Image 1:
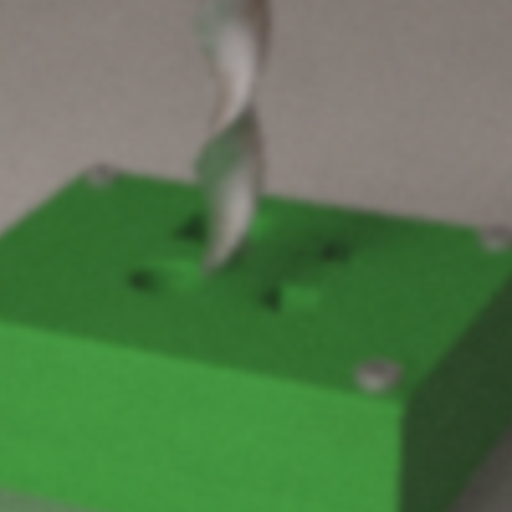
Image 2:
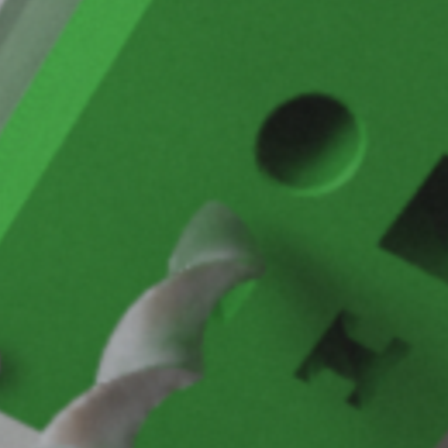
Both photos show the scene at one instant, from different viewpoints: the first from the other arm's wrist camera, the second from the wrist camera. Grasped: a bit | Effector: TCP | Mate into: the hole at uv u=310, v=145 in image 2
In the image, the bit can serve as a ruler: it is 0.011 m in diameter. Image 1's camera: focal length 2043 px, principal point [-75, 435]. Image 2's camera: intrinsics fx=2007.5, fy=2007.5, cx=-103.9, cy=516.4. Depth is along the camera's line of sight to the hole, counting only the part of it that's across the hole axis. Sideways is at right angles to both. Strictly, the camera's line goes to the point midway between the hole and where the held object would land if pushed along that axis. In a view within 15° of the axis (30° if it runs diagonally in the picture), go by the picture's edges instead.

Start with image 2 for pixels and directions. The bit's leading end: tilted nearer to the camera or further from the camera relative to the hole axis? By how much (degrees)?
Further, 9°
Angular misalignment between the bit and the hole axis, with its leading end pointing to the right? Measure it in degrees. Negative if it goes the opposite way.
19
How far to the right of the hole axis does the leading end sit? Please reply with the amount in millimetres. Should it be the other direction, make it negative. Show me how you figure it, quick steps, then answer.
Leading end at [232, 238], hole at [310, 145]
Gap along the axis ≈ 6.8 mm
Pushed straight in, it lands at [226, 215]
Its miss has a component of 101.7 px to the left
Scale that way ≈ 8.35 px/mm
Offset = 101.7 / 8.35 = 12.2 mm
=> -12.2
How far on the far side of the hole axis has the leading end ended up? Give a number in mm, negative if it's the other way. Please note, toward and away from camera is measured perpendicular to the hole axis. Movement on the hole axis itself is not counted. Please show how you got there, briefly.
Image 2: leading end at [232, 238], hole at [310, 145]
Image 1: leading end at [226, 260], hole at [167, 276]
Let g be the gap along the axis, d the offset away from image 2's camera, and s the offset to the right in image 2
s ≈ -12.2 mm
In image 2 it looks 6.8 mm out along the axis: 0.42 g + 0.91 d + 0.05 s = 6.8
In image 1 it looks 2.4 mm out along the axis: 0.91 g + 0.17 d + 0.38 s = 2.4
Solving: g = 6.8 mm, d = 5.0 mm
=> 5.0
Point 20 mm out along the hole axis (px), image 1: [165, 164]
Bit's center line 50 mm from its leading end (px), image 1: [231, 13]
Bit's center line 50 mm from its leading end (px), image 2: [110, 429]
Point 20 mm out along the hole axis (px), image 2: [337, 214]
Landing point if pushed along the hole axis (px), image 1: [227, 298]
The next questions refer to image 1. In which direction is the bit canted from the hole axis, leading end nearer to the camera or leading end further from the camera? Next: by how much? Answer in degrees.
Further, 21°
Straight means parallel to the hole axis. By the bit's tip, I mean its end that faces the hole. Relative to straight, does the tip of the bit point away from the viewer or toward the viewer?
away
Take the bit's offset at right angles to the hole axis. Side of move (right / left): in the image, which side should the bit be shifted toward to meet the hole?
Left
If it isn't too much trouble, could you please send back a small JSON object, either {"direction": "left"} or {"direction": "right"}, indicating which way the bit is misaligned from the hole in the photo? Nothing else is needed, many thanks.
{"direction": "right"}
